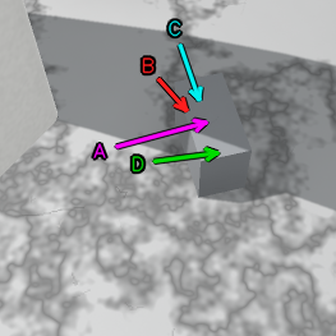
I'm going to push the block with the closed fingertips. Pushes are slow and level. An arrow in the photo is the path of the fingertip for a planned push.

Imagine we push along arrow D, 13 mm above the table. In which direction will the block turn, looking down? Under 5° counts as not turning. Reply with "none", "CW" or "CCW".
CCW
